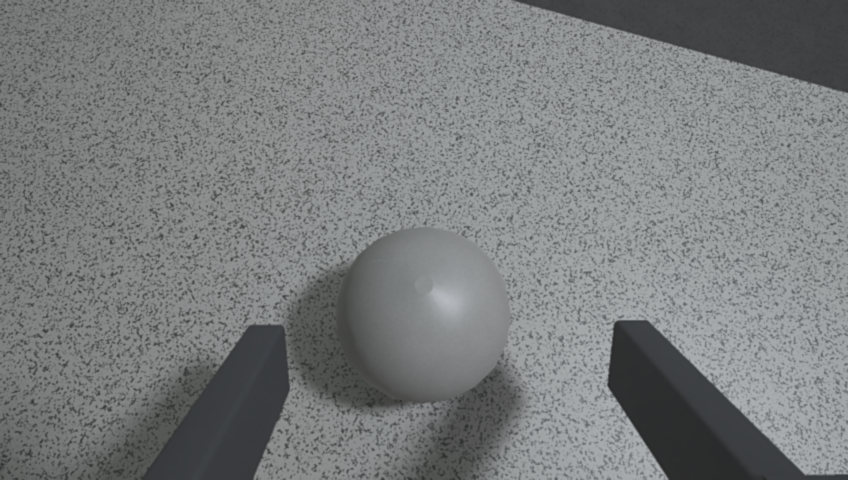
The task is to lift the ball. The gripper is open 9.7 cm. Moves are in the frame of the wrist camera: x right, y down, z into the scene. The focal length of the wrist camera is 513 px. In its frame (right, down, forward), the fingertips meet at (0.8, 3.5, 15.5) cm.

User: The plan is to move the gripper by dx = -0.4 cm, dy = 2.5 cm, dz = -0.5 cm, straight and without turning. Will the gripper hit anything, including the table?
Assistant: No
